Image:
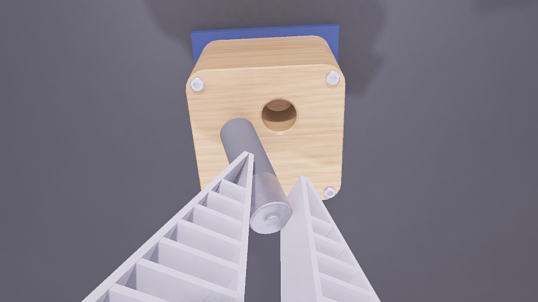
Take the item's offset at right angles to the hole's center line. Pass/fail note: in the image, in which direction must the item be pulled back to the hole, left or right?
Right
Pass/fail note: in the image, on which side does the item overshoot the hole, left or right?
Left
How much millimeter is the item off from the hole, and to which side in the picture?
17 mm to the left
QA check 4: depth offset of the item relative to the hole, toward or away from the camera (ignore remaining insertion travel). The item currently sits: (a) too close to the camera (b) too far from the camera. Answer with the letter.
b
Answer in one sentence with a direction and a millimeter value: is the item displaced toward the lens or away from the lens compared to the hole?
It is displaced 3 mm away from the lens.
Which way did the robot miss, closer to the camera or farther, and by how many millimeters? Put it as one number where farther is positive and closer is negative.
+3 mm
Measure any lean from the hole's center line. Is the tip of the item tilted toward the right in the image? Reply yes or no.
no
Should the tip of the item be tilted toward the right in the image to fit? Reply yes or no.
yes
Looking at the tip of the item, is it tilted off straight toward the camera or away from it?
Toward
